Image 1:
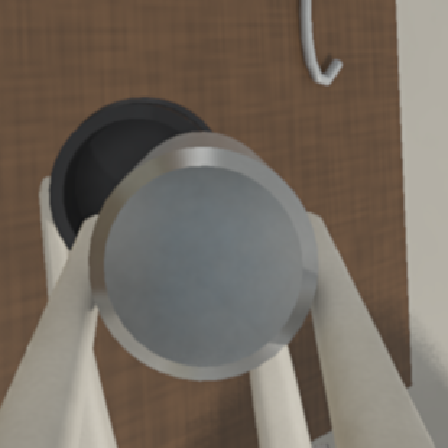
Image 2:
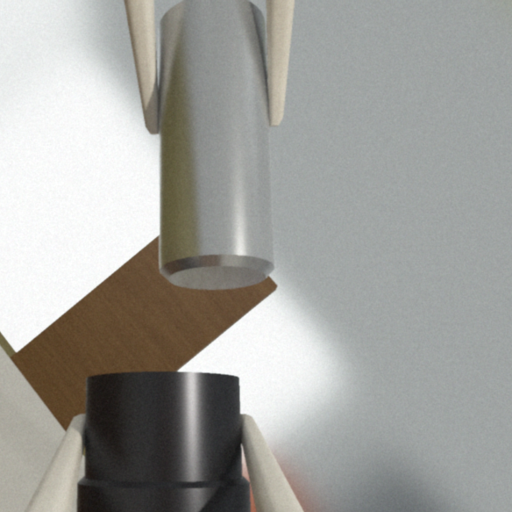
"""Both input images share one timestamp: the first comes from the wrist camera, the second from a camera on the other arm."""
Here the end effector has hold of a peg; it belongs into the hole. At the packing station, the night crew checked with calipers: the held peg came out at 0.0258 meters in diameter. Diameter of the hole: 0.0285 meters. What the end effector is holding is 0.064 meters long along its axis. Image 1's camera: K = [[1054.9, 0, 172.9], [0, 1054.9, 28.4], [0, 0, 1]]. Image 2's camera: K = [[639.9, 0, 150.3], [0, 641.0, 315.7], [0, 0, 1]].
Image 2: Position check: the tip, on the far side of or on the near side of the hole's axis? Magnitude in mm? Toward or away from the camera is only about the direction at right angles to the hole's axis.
Near side, 1.7 mm

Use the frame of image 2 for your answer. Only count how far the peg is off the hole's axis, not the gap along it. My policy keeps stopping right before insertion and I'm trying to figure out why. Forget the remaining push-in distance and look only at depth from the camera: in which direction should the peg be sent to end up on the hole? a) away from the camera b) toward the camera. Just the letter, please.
a

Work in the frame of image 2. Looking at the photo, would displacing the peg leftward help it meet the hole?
Yes
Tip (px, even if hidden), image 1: (202, 207)
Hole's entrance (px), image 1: (136, 192)
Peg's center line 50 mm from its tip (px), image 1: (202, 248)
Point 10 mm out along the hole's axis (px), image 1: (133, 197)
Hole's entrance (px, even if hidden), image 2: (162, 378)
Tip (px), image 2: (216, 278)
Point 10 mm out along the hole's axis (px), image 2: (162, 334)
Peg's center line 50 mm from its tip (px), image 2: (212, 74)
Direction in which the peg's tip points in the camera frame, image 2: [0.00, 0.98, -0.18]
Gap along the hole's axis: 22.2 mm
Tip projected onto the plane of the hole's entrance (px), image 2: (218, 377)
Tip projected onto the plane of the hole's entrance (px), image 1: (201, 195)
